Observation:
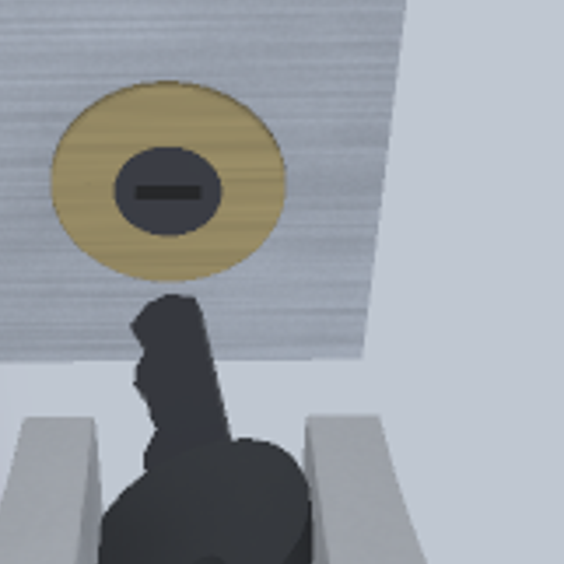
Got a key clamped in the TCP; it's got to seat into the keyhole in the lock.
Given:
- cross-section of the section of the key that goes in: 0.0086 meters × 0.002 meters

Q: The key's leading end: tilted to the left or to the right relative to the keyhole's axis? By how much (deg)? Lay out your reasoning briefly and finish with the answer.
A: Leading end at (161, 305)
30 mm back along its center line: (190, 468)
If it were straight, that would be at (154, 509)
The difference has a component of 34.4 px to the right
At about 10.56 px/mm, that's 34.4 / 10.56 = 3.3 mm
Its rear end leans asin(3.3 / 30) = 6° that way, so its leading end points to the left
So: Left, 6°
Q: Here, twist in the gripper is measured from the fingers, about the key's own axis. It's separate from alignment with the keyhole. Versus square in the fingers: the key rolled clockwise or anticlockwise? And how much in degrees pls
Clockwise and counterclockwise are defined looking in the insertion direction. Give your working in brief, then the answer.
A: Across its leading end, its midline runs from (150, 309) to (171, 300)
Square in the fingers, that would run from (149, 306) to (172, 304)
So it's rolled about 23° anticlockwise
So: Anticlockwise, 23°
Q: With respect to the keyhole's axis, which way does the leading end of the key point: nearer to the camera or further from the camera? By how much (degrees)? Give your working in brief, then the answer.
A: If it were straight, the key would be seen about 41° from end-on
It's seen about 31° from end-on
Its rear end leans 41 - 31 = 10° nearer to the camera, so its leading end points further from the camera
So: Further, 10°
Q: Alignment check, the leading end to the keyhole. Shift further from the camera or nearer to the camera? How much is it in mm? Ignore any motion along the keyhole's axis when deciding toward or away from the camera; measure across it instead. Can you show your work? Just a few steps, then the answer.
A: Leading end at (161, 305), keyhole at (167, 192)
Gap along the axis ≈ 29.0 mm
Pushed straight in, it lands at (165, 161)
Its miss has a component of 31.5 px nearer to the camera
Scale that way ≈ 6.29 px/mm
Offset = 31.5 / 6.29 = 5.0 mm
So: Further, 5.0 mm
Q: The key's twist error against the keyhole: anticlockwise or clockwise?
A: The twist error is anticlockwise.
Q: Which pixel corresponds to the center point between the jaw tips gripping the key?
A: (201, 486)
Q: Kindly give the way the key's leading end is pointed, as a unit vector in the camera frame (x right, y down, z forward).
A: [-0.10, -0.57, 0.82]
